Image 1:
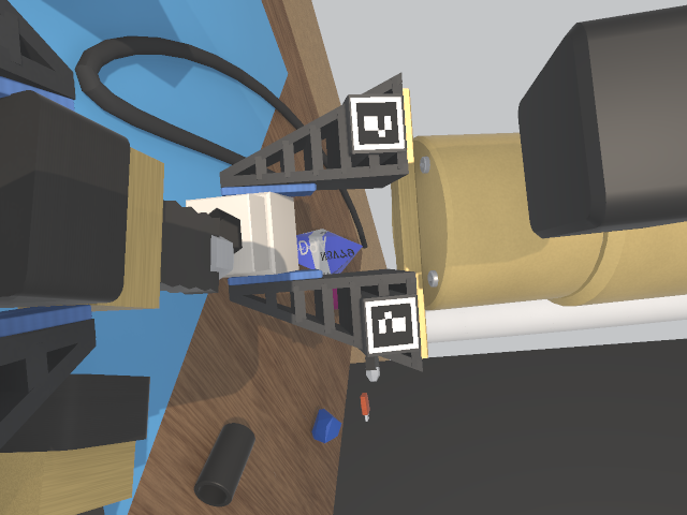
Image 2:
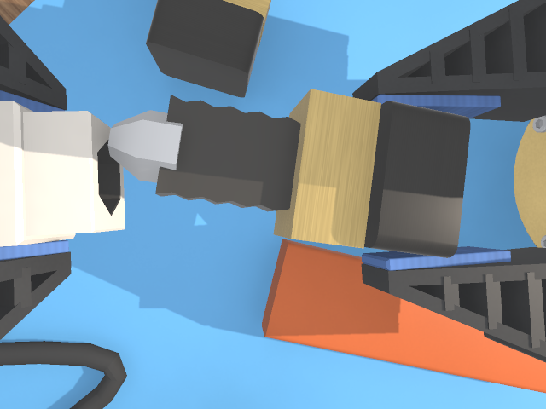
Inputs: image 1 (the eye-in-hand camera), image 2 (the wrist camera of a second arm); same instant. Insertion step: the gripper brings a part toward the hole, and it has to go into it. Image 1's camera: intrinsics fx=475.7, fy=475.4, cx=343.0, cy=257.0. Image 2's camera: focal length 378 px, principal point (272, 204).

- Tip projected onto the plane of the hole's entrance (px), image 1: (226, 261)
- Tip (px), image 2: (112, 139)
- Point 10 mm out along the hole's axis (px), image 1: (199, 235)

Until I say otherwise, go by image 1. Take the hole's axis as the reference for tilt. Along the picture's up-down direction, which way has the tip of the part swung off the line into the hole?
Downward
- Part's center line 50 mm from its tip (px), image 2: (353, 179)
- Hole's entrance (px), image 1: (218, 235)
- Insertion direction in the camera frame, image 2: [-0.99, 0.04, -0.10]
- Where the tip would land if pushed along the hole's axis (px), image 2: (105, 139)
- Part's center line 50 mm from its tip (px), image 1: (62, 223)

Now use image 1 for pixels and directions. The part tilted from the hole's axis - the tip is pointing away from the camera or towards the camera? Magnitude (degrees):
Towards, 5°

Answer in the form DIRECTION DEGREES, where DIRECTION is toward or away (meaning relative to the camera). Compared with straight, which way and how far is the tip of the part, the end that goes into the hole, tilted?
toward 5
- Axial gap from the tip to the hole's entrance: 1.3 mm
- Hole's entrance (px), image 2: (110, 177)
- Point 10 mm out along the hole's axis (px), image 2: (161, 175)

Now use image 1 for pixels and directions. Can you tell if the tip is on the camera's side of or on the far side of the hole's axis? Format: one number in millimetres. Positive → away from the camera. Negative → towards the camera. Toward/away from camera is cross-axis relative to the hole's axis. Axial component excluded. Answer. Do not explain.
-2.1
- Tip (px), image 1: (224, 261)

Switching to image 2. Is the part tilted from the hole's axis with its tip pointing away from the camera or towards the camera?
Towards

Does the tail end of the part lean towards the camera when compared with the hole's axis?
No
